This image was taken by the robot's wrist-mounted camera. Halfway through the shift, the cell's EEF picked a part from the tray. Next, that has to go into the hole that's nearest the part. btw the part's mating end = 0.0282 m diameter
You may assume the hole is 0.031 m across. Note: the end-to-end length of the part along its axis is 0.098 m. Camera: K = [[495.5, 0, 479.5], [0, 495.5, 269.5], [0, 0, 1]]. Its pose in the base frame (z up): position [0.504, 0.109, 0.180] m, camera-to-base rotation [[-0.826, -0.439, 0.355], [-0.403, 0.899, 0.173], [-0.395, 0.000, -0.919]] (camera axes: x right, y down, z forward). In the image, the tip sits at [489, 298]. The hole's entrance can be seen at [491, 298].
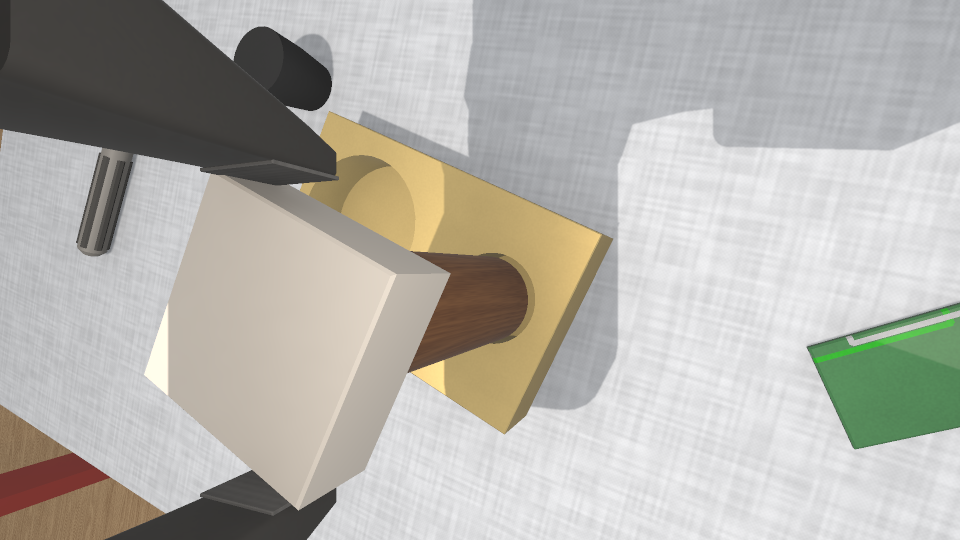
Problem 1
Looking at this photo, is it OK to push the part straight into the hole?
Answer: Yes. It's lined up and straight, so guide it straight in.

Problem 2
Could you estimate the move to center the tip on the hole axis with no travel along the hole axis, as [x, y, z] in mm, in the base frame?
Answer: [0.0, 0.0, 0.0]

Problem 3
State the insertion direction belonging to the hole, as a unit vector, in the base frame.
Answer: [0.00, 0.00, -1.00]
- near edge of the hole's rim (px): [534, 292]
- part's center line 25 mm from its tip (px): [457, 302]
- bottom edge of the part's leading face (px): [494, 334]
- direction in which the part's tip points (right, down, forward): [0.40, 0.00, 0.92]
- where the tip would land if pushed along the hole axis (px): [491, 298]
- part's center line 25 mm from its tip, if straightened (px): [457, 302]
